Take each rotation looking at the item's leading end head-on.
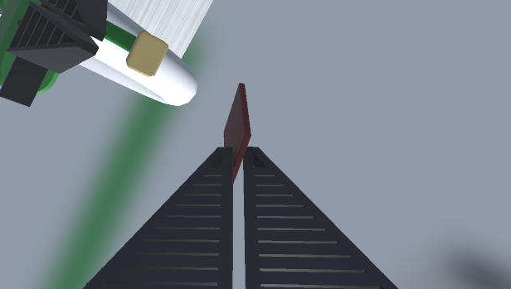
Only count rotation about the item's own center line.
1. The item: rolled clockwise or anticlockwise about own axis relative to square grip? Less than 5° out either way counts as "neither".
anticlockwise
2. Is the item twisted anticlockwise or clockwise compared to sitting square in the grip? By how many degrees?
anticlockwise, 16°
